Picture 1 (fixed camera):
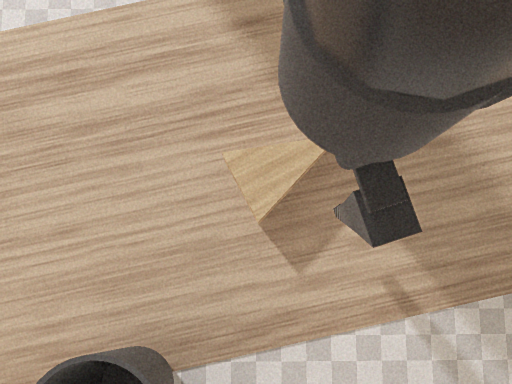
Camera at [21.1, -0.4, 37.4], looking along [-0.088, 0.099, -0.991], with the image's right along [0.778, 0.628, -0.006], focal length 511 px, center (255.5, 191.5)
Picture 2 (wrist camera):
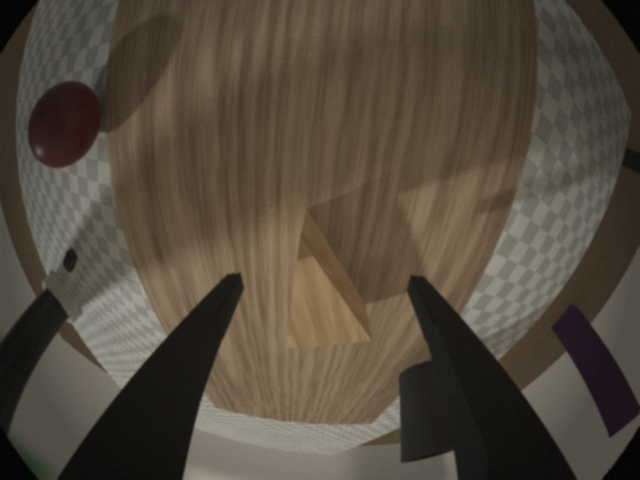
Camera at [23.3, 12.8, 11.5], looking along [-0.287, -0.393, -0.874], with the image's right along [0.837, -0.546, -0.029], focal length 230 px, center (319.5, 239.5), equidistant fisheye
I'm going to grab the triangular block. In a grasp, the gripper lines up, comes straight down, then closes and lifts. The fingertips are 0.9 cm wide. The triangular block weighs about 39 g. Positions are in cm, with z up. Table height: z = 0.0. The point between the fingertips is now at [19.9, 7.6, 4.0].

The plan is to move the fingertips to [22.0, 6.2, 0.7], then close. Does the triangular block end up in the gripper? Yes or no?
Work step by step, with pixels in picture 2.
Open fingertips: [306, 244] and [432, 245]
Their height above the table: 0.7 cm
Way in: a finger hits the triangular block at [301, 278].
Answer: No
